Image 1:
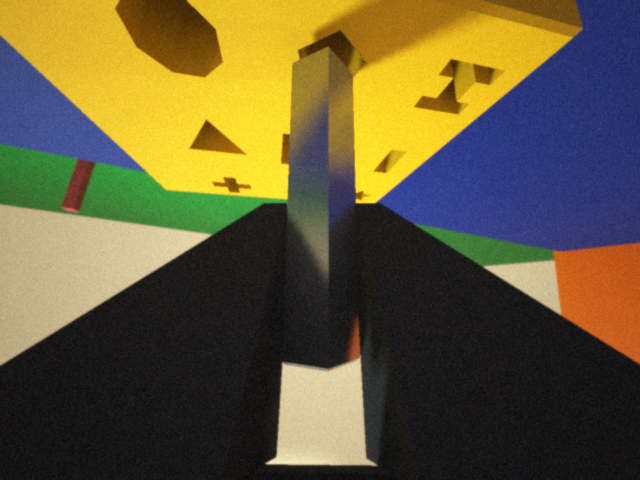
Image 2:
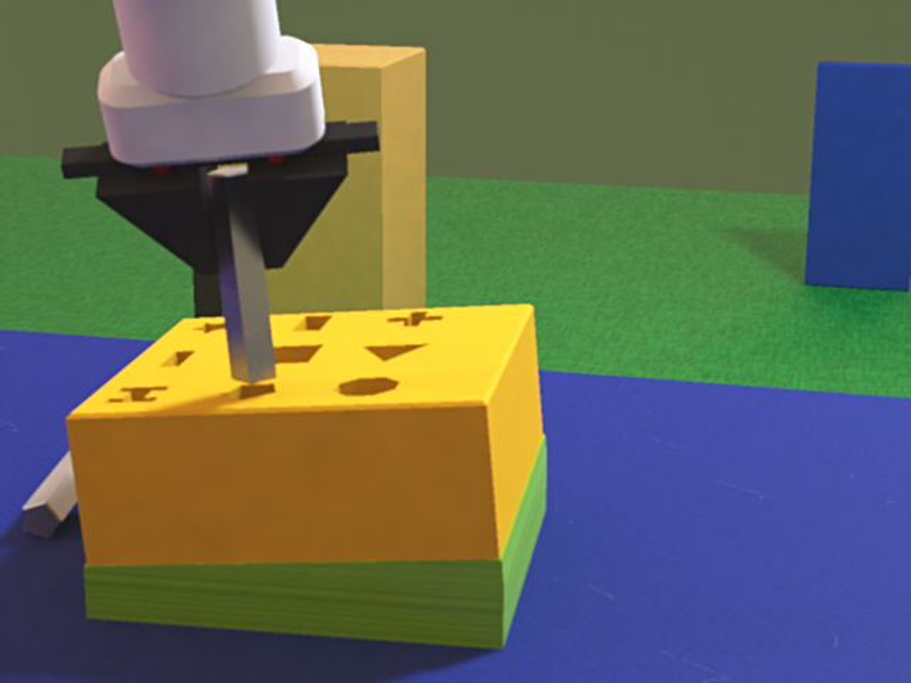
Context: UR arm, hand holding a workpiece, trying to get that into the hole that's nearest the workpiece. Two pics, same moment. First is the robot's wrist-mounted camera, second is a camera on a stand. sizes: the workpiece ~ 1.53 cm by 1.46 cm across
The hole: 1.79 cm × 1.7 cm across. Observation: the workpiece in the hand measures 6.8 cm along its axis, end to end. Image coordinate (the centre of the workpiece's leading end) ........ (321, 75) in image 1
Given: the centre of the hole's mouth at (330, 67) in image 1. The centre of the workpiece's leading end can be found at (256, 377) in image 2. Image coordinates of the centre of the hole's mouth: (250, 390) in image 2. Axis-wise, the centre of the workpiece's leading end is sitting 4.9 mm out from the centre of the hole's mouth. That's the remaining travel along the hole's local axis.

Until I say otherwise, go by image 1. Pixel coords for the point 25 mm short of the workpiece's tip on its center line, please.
(320, 163)
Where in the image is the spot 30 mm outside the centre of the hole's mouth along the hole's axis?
(331, 168)
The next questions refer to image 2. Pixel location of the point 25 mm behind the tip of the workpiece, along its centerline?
(247, 302)
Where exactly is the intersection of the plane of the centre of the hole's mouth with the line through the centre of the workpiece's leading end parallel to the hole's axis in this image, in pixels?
(258, 391)
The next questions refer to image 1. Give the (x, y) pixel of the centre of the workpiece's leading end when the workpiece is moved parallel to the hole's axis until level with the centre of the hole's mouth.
(321, 59)
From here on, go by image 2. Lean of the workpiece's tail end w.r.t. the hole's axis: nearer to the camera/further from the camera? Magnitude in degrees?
0°
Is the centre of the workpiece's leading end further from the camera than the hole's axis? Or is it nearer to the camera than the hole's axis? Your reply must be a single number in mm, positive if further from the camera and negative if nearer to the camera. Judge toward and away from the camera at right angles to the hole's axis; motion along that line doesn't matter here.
-3
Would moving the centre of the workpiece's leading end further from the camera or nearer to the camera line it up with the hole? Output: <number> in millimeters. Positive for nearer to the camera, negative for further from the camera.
-3
